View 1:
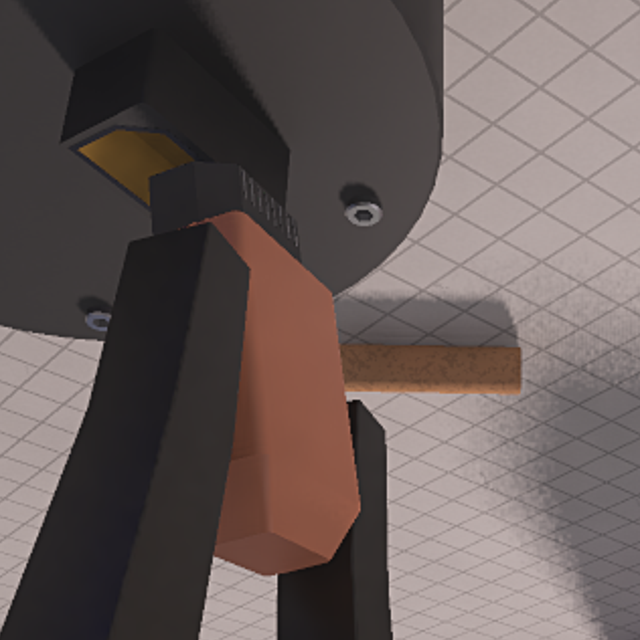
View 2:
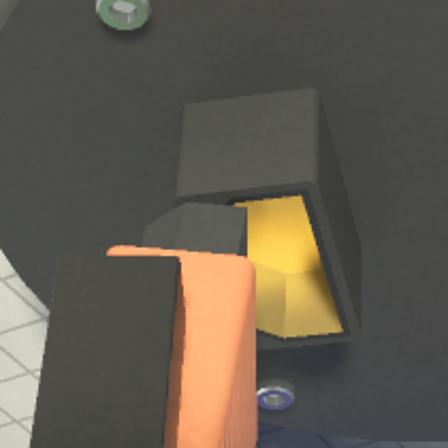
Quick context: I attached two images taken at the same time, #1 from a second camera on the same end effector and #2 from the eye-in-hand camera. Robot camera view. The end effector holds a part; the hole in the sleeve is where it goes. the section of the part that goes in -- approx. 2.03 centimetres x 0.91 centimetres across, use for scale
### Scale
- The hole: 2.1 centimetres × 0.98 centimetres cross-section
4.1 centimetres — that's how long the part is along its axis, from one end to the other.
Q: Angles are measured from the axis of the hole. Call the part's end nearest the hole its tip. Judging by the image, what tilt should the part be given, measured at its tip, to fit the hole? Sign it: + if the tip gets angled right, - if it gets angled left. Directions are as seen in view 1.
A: 11°

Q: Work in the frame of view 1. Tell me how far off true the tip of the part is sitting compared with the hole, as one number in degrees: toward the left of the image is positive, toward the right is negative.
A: 11°

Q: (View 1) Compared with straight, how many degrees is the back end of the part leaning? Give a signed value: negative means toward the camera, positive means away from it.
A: +7°

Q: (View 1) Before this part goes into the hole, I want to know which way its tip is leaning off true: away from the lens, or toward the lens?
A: Toward the lens

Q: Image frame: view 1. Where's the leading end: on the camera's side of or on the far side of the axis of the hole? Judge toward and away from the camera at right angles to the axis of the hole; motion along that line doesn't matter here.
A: camera's side

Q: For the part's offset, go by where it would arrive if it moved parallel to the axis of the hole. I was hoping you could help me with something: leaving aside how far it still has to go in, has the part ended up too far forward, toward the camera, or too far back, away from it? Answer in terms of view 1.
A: forward

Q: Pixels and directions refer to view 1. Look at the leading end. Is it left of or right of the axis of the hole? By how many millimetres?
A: right, 6.4 mm

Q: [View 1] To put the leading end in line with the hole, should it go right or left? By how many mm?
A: left, 6.4 mm

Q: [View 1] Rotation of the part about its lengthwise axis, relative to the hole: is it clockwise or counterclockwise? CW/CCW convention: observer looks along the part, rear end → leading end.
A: clockwise

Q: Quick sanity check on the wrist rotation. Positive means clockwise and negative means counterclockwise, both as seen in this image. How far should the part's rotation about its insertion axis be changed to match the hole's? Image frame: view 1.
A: -12°
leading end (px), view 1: (231, 204)
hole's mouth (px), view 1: (175, 186)
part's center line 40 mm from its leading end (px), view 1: (267, 549)
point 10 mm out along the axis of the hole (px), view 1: (165, 257)
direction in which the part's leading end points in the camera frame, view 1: [-0.14, -0.91, 0.39]
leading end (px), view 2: (199, 287)
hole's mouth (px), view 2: (272, 272)
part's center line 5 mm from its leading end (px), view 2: (191, 324)
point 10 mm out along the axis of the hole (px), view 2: (269, 359)
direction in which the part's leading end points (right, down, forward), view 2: [0.11, -0.73, 0.68]
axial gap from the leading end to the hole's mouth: 3.2 mm
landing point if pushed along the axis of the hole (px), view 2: (201, 260)
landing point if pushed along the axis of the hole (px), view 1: (234, 182)

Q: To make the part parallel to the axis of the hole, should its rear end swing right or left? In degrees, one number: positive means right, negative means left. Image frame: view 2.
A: 6

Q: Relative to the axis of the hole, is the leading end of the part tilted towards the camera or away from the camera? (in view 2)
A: away

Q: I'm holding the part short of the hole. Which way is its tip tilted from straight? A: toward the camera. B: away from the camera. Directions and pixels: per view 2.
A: B
